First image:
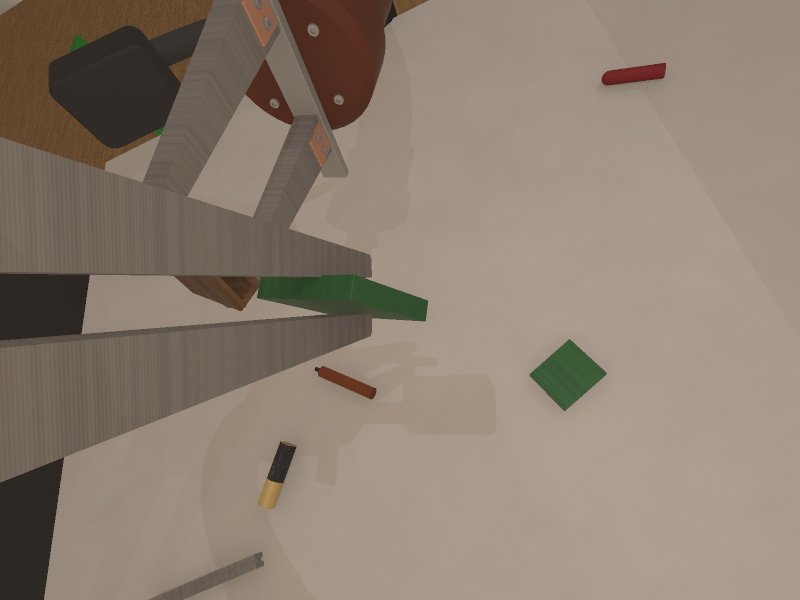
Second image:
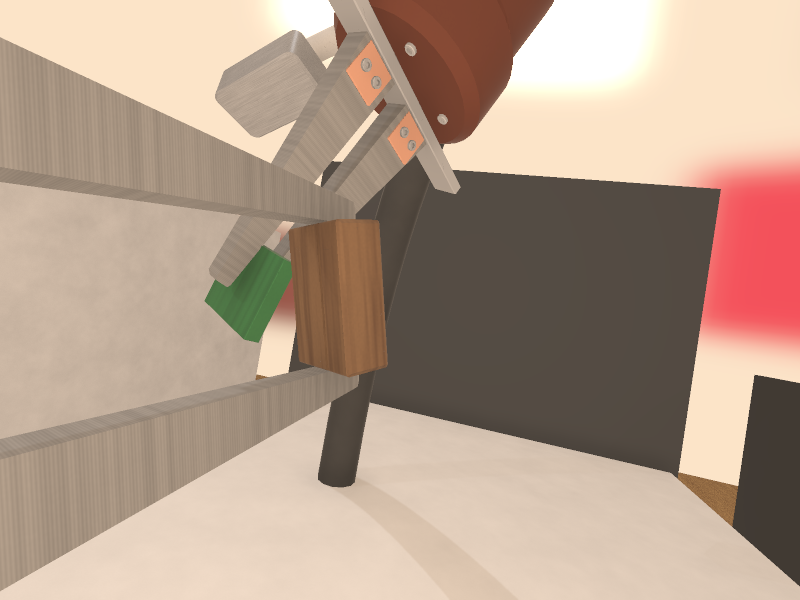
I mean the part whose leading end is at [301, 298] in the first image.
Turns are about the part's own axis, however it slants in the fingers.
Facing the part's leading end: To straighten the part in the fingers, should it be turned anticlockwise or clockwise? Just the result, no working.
clockwise
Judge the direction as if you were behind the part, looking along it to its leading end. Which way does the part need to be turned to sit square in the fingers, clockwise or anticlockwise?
anticlockwise
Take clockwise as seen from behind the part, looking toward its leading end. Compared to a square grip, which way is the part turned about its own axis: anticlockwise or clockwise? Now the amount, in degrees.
13.0° clockwise
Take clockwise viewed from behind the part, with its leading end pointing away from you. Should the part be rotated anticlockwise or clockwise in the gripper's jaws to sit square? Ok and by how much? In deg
13.0° anticlockwise
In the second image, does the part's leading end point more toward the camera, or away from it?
toward
